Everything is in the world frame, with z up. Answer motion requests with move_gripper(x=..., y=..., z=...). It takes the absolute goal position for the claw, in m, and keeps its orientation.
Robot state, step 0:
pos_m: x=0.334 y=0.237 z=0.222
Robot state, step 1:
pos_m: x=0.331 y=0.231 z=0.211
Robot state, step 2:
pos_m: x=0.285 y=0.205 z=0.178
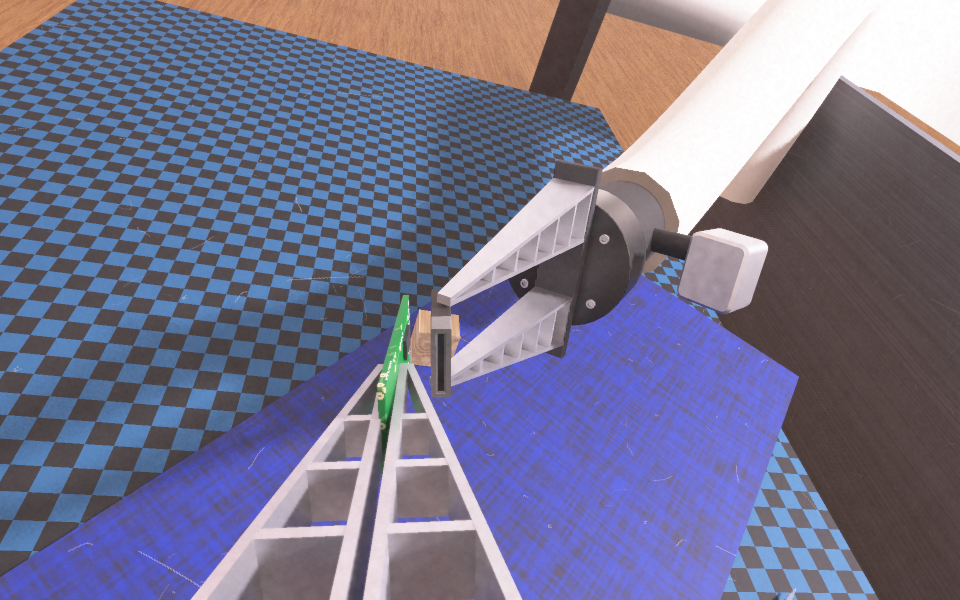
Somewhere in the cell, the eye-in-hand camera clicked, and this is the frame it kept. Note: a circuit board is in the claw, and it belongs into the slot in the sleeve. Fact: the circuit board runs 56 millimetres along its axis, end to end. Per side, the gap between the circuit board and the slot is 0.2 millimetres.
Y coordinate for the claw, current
0.205 m
